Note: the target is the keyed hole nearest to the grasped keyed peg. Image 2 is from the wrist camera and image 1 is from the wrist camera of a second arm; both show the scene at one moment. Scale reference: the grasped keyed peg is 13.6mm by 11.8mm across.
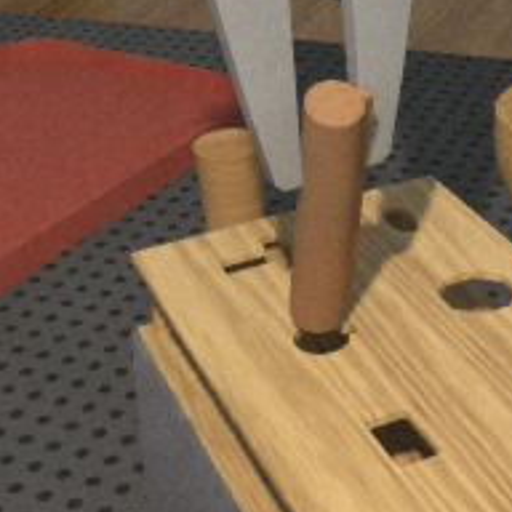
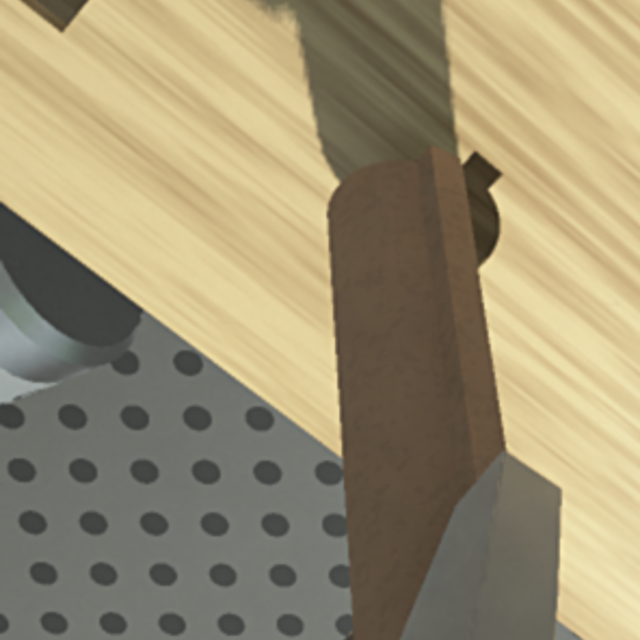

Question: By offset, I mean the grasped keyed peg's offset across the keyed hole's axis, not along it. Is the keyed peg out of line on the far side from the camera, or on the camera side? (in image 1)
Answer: On the far side from the camera, 4 mm.
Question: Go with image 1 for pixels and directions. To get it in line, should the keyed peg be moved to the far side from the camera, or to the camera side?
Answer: To the camera side, 4 mm.
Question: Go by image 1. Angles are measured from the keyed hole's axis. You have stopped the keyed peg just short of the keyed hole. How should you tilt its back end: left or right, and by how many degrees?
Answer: Left, 6.0°
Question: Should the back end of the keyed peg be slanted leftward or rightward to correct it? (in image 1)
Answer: It should be slanted leftward.
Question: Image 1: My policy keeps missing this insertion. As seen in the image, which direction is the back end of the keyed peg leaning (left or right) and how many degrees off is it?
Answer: Right, 6.0 degrees
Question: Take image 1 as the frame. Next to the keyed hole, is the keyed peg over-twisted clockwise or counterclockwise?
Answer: counterclockwise
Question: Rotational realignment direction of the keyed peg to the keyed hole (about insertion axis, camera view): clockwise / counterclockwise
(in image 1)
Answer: clockwise
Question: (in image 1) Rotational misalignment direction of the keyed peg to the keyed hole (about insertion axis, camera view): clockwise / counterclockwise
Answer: counterclockwise
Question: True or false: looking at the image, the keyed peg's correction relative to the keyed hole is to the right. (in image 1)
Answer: True
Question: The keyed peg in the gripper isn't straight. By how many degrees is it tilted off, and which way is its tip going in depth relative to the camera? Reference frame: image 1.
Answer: 24.2°, tip away from the camera
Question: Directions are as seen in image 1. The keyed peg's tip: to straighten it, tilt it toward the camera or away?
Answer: Toward, by 24.2°.
